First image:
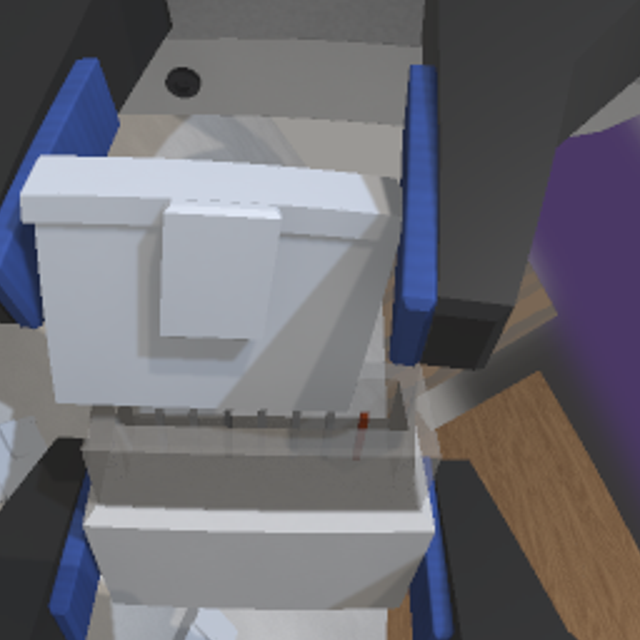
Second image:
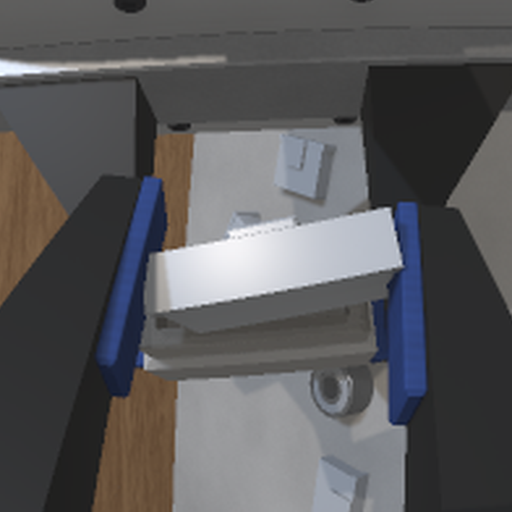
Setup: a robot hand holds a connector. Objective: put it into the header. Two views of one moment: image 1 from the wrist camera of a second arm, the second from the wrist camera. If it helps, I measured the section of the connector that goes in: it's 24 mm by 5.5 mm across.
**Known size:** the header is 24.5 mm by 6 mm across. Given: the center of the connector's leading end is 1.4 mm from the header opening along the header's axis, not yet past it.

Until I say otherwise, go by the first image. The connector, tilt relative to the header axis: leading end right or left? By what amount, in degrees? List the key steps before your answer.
Leading end at (203, 386)
10 mm back along its center line: (211, 290)
If it were straight, that would be at (197, 292)
The difference has a component of 13.5 px right
At about 13.6 px/mm, that's 13.5 / 13.6 = 1.0 mm
Its rear end leans asin(1.0 / 10) = 6° that way, so its leading end points left
=> left, 6°
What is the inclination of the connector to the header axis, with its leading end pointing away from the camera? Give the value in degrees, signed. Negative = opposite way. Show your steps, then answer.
If it were straight, the connector would be seen about 44° from end-on
It's seen about 46° from end-on
Its rear end leans 46 - 44 = 2° farther from the camera, so its leading end points closer to the camera
=> -2
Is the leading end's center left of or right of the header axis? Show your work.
Leading end at (203, 386), header at (262, 401)
Gap along the axis ≈ 1.4 mm
Pushed straight in, it lands at (203, 398)
Its miss has a component of 58.7 px left
Scale that way ≈ 11.75 px/mm
Offset = 58.7 / 11.75 = 5.0 mm
=> left
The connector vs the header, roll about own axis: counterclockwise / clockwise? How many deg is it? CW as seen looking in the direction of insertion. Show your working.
Across its leading end, its midline runs from (61, 382) to (342, 391)
Matched to the header, that would run from (63, 374) to (343, 399)
So it's rolled about 5° counterclockwise
=> counterclockwise, 5°
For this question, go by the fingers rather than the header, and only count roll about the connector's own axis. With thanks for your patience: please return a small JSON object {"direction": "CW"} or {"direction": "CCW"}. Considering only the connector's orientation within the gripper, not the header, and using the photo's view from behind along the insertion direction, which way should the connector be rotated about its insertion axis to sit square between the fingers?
{"direction": "CW"}
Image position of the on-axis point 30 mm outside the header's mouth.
(275, 44)
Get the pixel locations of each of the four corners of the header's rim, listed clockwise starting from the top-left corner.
(125, 373), (399, 379), (409, 430), (114, 424)
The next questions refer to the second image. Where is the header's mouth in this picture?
(250, 299)
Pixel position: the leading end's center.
(289, 295)
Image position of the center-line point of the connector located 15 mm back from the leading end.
(272, 270)
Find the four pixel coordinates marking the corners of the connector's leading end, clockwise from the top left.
(193, 291), (380, 255), (389, 297), (199, 333)
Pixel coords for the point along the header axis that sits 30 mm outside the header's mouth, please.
(222, 225)
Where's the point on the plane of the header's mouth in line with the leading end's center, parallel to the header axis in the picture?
(290, 297)
